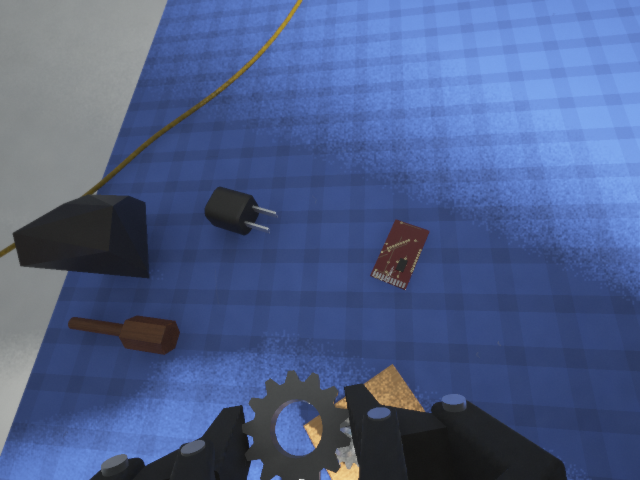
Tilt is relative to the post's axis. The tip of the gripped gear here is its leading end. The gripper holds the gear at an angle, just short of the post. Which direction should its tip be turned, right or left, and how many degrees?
Right, 7 degrees
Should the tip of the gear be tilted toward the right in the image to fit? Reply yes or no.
yes
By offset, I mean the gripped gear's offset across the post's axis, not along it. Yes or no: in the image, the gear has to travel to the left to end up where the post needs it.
No
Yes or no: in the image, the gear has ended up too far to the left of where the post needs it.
Yes
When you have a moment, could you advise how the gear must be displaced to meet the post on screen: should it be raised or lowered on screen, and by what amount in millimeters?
Lowered, 8 mm
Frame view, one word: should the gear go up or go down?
down
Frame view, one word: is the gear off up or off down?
up
